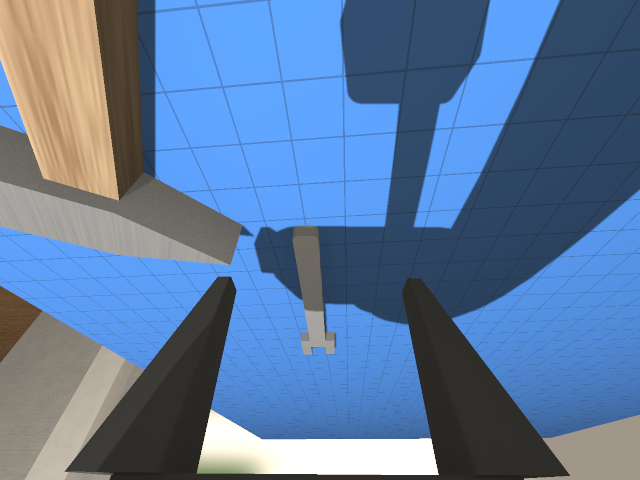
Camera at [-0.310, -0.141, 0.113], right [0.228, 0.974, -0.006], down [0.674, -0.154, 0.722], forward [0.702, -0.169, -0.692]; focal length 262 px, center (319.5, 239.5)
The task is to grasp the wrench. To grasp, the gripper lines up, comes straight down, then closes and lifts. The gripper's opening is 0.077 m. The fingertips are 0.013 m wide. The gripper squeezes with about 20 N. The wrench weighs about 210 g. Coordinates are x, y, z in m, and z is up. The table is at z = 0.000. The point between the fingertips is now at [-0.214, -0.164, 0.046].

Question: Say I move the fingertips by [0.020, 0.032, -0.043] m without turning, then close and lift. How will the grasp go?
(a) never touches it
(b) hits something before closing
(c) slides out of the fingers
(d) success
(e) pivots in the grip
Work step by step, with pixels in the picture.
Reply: Open fingertips: [314, 235] and [443, 236]
Their height above the table: 0.002 m
Way in: a finger hits the wrench at [314, 237].
Answer: b

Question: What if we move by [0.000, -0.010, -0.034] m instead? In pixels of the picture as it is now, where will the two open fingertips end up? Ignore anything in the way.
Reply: [231, 234] and [372, 235]

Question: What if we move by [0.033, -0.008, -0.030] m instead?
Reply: [257, 273] and [380, 274]

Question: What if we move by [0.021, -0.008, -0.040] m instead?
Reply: [252, 250] and [377, 251]

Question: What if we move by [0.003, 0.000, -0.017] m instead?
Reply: [244, 257] and [397, 259]

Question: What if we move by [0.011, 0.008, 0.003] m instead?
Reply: [258, 299] and [423, 301]

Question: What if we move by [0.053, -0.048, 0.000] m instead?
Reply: [202, 340] and [325, 341]
